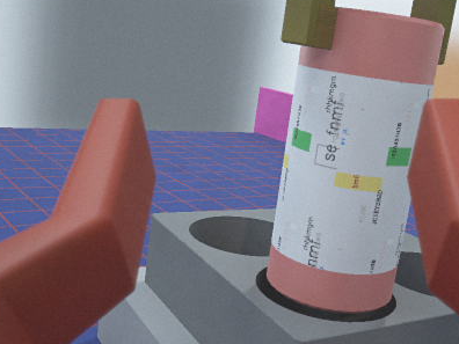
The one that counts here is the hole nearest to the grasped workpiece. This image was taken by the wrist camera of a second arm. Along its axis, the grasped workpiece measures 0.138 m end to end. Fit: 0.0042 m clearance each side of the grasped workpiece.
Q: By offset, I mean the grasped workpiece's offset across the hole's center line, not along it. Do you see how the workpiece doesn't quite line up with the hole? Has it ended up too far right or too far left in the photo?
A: It's ended up too far right.
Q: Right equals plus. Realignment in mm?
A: -1.0 mm
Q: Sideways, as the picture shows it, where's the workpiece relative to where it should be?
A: Too far right
